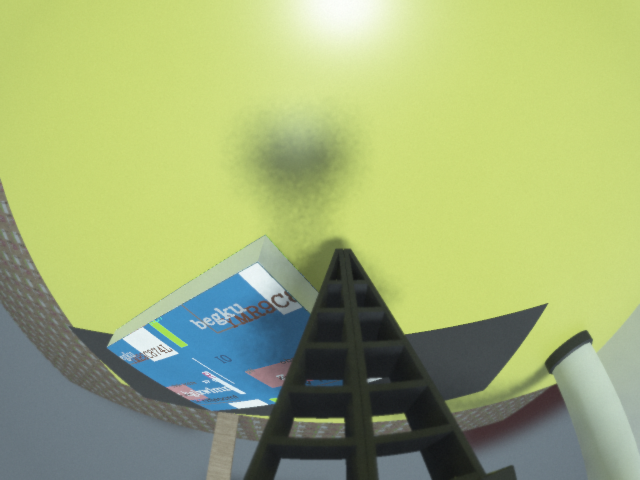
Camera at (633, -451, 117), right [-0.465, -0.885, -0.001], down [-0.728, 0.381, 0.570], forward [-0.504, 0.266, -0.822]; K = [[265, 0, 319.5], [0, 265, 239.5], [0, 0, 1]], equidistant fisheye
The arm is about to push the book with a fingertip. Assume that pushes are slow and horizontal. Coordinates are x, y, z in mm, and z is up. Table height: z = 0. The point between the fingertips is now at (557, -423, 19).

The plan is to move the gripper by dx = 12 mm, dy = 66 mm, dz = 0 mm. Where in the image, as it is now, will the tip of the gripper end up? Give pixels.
(223, 288)

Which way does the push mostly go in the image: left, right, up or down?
left

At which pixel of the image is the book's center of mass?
(224, 361)

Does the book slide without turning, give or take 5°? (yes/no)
no

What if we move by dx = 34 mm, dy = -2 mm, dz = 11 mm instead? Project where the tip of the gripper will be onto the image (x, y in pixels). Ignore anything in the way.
(310, 216)

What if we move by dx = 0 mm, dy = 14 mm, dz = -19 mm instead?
(316, 248)

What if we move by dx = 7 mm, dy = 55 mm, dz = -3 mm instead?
(243, 284)

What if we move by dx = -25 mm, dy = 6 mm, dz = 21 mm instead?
(354, 327)
